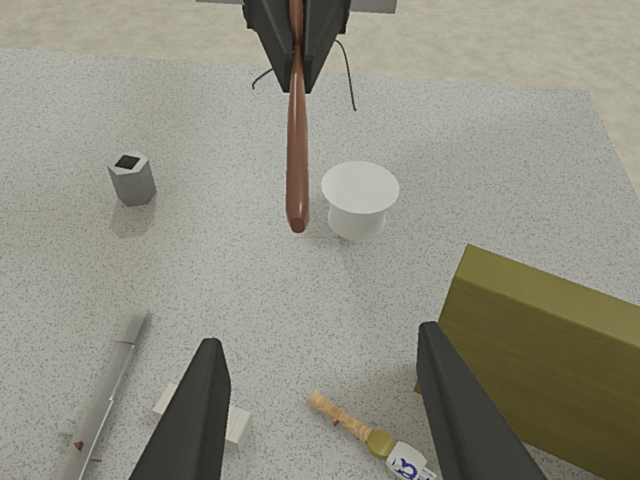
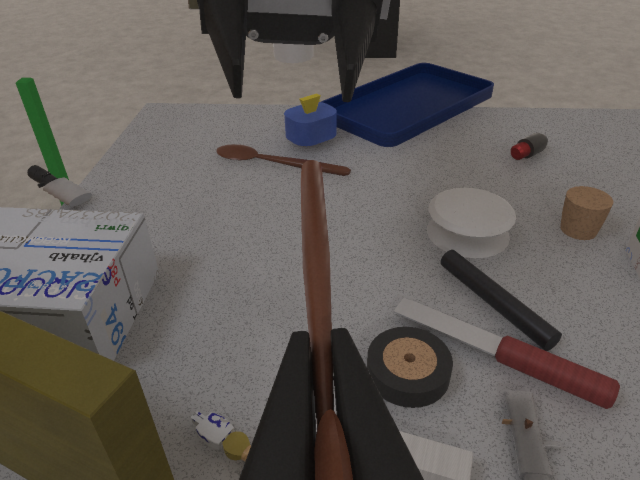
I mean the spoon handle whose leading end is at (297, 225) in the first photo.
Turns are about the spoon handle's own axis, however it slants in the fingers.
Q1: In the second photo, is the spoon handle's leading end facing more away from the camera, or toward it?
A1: Away
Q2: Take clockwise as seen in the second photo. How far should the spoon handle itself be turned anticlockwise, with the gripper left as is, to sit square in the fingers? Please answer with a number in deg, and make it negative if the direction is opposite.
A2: 9
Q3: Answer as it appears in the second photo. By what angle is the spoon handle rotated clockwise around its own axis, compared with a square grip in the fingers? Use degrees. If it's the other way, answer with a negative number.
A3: 9
